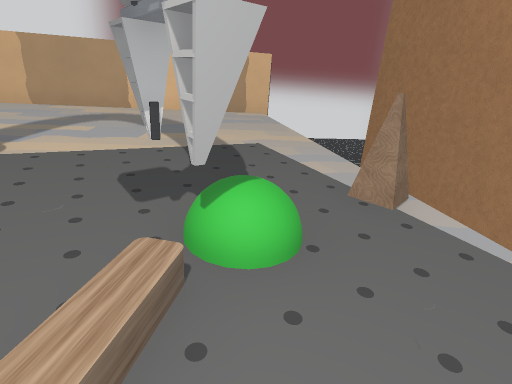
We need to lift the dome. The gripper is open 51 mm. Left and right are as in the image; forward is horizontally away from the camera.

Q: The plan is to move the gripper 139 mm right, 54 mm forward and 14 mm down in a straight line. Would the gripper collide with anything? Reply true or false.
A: false
